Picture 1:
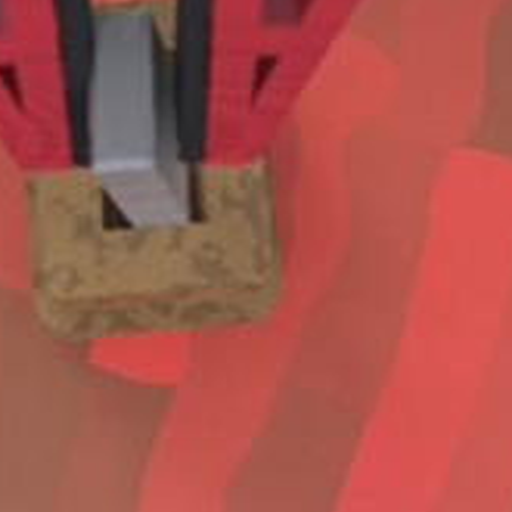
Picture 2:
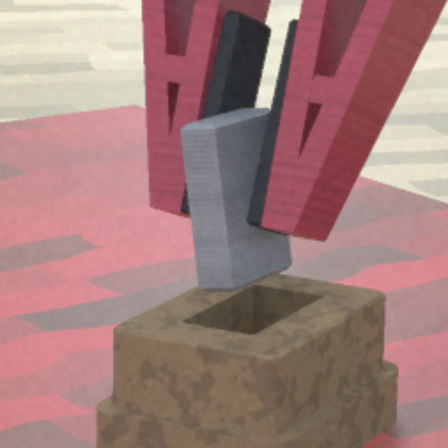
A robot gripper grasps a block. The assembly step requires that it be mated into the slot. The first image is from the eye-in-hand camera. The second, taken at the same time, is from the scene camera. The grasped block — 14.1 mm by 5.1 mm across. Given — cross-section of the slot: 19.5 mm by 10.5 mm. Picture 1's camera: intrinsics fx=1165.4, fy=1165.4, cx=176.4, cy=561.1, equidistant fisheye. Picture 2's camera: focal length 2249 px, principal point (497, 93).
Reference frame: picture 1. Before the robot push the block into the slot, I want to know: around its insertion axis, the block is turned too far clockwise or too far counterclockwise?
Too far clockwise
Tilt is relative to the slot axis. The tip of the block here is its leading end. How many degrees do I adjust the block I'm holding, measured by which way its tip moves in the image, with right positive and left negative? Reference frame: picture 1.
-9.8°
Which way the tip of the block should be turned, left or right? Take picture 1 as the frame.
It should be turned to the left.
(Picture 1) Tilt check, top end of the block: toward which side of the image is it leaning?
Left
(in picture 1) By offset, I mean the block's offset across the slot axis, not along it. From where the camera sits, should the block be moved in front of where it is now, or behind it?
behind
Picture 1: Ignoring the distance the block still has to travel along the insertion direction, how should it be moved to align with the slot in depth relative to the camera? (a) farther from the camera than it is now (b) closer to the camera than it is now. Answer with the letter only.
a
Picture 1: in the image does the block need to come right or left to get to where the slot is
left
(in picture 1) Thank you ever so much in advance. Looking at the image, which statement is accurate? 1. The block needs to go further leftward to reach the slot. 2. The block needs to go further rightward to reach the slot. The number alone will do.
1
